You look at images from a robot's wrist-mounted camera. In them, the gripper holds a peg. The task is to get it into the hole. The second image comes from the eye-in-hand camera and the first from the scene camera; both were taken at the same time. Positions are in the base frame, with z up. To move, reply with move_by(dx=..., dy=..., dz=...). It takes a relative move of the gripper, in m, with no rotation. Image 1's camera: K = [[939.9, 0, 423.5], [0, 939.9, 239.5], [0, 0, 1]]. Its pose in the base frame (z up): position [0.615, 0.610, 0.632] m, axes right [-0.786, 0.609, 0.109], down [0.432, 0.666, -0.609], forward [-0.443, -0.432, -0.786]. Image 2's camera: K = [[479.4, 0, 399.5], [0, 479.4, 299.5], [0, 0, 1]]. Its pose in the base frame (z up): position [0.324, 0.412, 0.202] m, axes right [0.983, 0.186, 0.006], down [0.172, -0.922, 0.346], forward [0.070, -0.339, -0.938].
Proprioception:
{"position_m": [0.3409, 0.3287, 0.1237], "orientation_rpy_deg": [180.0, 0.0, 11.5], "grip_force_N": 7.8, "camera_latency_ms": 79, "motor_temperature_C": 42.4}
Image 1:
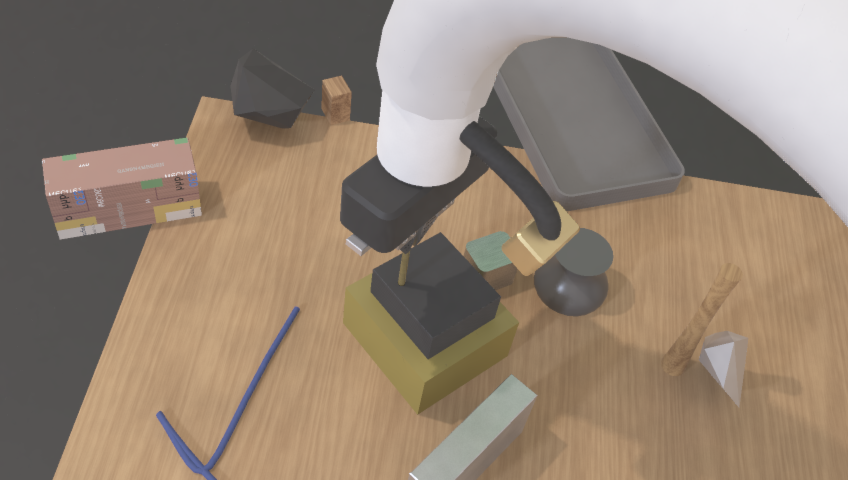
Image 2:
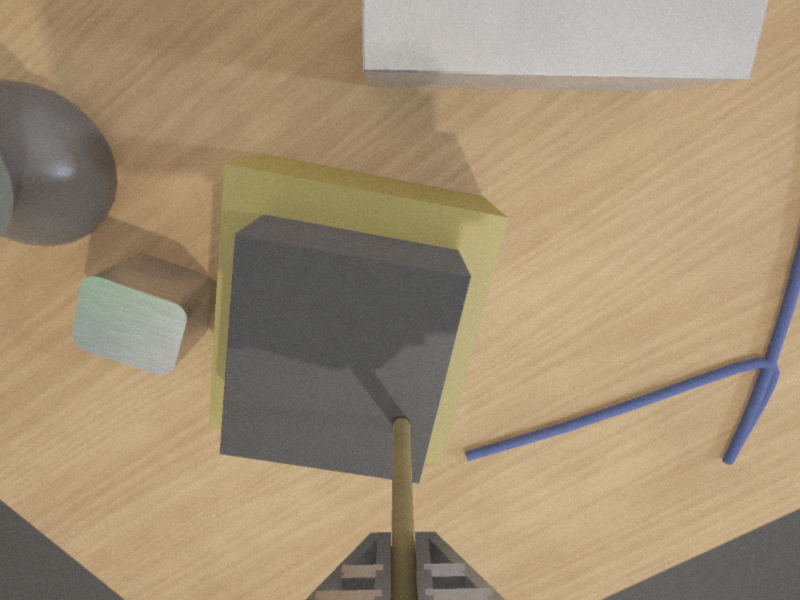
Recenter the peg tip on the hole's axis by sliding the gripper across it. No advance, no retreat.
move_by(dx=0.0000, dy=0.0000, dz=0.0000)
